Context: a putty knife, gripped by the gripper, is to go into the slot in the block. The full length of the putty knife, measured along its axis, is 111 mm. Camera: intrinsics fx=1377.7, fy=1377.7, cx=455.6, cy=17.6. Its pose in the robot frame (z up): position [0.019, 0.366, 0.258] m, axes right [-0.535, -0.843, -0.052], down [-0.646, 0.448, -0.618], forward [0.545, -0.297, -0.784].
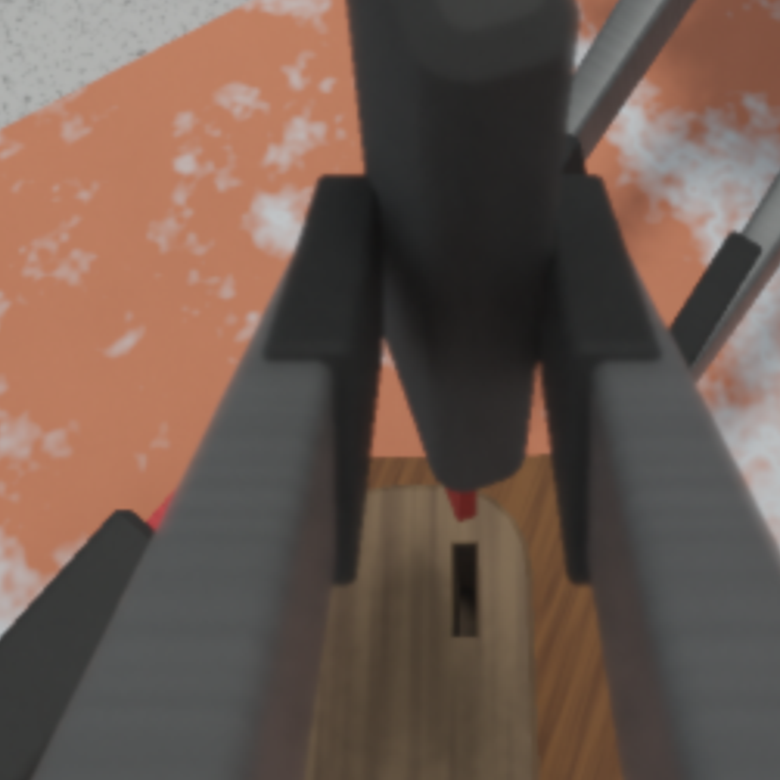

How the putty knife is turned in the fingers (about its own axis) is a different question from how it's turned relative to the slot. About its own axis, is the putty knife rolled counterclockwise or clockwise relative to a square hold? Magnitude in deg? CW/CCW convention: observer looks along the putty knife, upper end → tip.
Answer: 19.8° counterclockwise
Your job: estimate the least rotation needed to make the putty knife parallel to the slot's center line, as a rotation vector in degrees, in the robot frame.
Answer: [-1, 3, 0]
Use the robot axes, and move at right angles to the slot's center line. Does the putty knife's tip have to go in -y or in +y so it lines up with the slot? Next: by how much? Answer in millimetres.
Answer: 2.0 mm +y
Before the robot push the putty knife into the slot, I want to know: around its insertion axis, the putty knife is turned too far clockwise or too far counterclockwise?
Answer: Too far counterclockwise
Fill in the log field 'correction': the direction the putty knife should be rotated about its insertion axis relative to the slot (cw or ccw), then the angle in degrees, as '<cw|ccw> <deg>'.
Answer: cw 19.8
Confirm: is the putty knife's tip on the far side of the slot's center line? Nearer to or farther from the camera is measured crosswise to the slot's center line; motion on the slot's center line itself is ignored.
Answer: Yes
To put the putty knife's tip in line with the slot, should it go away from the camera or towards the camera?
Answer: Towards
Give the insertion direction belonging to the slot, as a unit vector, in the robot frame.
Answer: [0.00, 0.00, -1.00]
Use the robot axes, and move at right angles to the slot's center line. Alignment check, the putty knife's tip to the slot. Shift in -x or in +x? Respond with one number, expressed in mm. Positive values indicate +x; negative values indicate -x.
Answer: -3.8
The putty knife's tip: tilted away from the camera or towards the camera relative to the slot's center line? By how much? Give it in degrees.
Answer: 2.6° away
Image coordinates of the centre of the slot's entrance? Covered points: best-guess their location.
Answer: [464, 589]
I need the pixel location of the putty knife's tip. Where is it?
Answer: [452, 496]
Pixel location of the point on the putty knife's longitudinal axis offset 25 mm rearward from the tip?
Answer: [451, 425]
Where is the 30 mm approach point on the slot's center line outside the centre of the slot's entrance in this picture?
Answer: [452, 514]
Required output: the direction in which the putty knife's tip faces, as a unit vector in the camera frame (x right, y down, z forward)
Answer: [0.00, 0.59, 0.81]
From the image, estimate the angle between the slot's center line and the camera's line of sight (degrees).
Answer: 16.0
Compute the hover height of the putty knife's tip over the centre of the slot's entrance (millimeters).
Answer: 23.6
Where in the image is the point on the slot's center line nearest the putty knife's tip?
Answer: [455, 531]
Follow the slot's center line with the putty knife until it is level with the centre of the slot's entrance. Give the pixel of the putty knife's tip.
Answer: [461, 556]
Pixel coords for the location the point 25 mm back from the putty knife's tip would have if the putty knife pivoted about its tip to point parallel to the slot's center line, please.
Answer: [439, 417]
